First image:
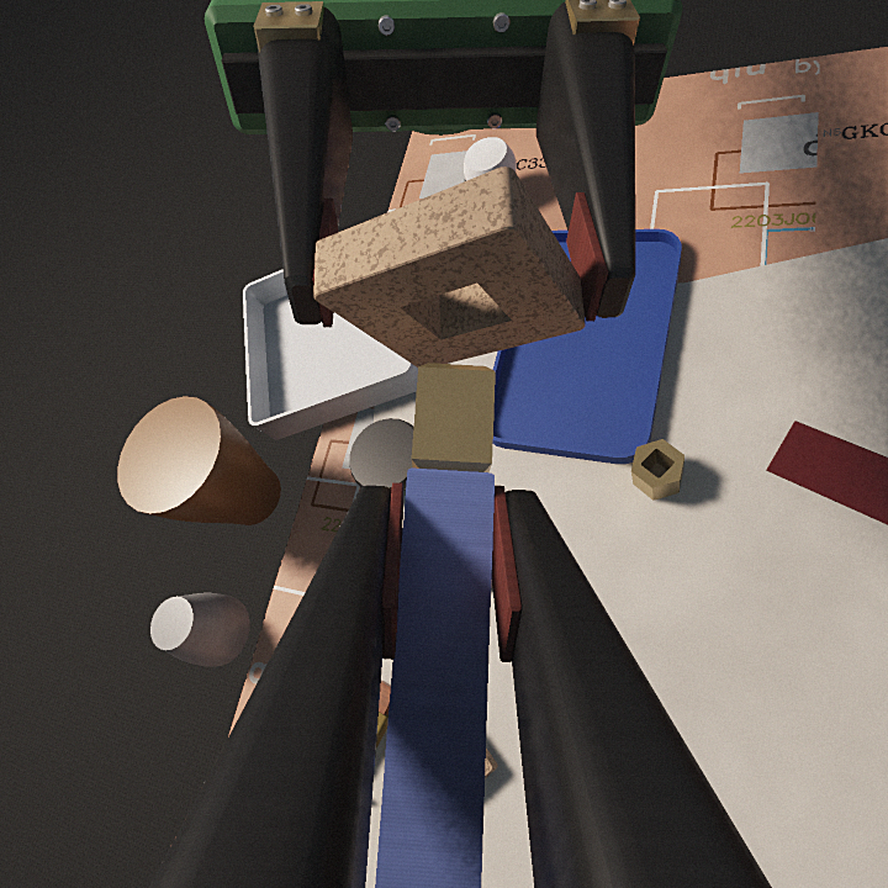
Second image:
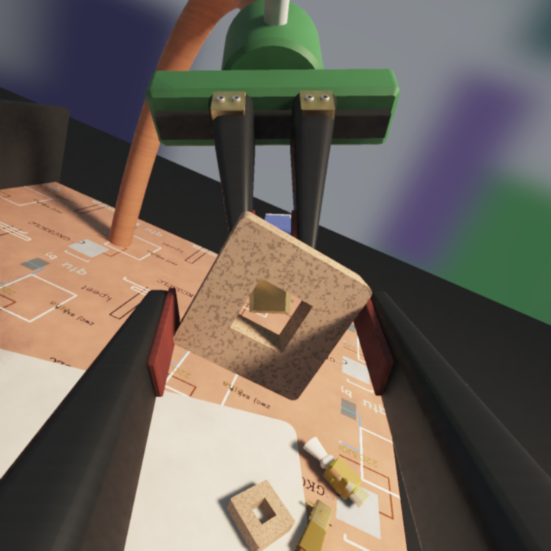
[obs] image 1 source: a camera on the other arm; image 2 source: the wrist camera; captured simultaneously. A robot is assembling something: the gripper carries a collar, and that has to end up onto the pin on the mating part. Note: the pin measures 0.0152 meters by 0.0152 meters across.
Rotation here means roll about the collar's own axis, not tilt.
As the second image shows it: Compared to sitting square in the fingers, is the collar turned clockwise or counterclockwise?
clockwise
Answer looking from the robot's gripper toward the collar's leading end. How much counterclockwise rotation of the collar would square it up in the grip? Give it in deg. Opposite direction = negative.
29
